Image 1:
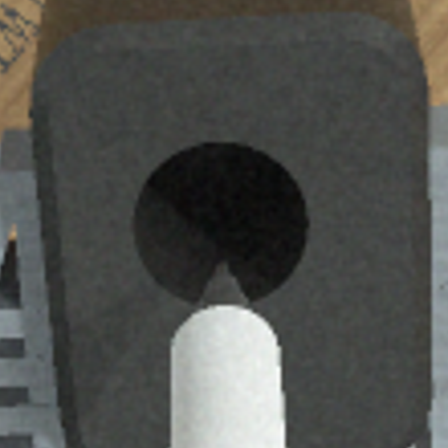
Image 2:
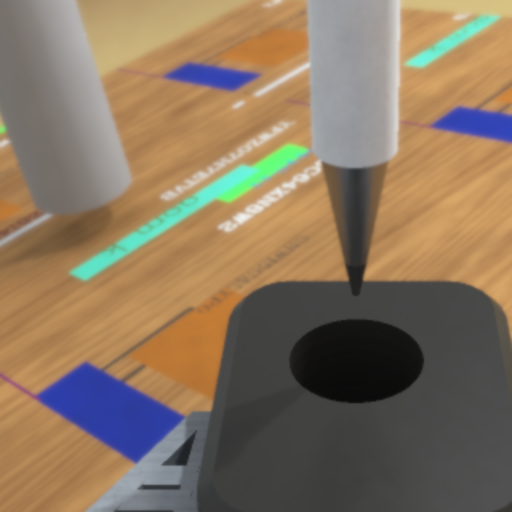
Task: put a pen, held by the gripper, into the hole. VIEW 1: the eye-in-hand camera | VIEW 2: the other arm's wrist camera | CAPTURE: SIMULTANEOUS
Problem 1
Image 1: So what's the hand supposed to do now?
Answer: It's lined up and straight, so push it straight in.
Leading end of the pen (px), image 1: (222, 267)
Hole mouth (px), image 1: (220, 226)
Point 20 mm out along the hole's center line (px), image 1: (223, 322)
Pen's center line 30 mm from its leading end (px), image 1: (227, 427)
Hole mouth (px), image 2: (356, 358)
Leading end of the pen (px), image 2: (356, 293)
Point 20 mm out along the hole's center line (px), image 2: (355, 204)
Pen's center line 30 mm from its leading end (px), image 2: (353, 25)
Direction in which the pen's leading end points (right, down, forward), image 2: [0.00, 0.83, 0.55]
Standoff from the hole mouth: 8.9 mm
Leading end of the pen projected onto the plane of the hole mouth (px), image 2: (356, 358)
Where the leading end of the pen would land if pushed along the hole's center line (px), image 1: (220, 226)
